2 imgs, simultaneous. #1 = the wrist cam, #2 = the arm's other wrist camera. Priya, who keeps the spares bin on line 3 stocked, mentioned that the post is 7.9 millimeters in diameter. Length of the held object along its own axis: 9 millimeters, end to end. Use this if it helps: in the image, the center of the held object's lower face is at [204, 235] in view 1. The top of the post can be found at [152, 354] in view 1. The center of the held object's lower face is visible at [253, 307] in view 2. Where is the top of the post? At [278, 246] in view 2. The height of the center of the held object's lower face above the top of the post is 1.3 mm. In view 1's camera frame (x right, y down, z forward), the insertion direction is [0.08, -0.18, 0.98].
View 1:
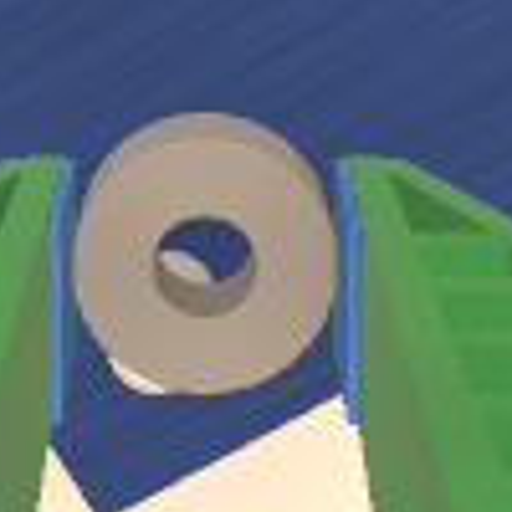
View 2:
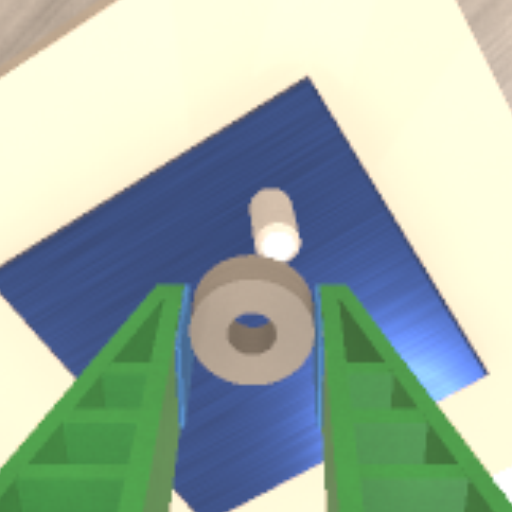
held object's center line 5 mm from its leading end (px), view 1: [204, 252]
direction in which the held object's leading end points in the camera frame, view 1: [0.00, -0.16, 0.99]
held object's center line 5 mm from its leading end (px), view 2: [252, 321]
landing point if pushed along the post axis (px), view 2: [252, 303]

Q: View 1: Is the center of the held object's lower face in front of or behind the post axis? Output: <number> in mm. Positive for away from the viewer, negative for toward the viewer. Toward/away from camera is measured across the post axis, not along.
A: -12.0

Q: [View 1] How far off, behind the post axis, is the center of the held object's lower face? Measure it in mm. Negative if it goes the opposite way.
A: -12.0
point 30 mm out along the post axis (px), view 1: [108, 501]

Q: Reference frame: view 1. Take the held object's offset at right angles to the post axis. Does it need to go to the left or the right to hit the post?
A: left

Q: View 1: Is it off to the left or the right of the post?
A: right
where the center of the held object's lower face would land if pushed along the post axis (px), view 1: [206, 230]
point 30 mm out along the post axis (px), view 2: [295, 337]

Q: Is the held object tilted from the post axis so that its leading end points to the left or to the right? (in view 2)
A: right

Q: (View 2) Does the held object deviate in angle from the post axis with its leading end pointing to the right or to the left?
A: right
